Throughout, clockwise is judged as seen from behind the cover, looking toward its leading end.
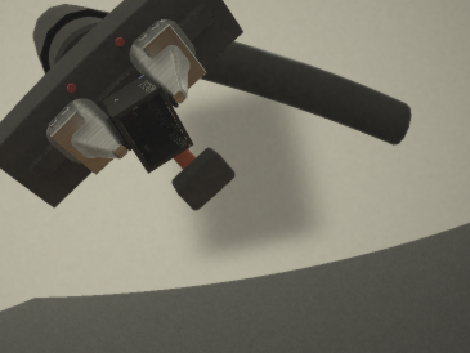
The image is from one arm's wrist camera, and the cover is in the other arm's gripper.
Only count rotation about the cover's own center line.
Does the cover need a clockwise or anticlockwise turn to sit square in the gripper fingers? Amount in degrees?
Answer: clockwise, 11°
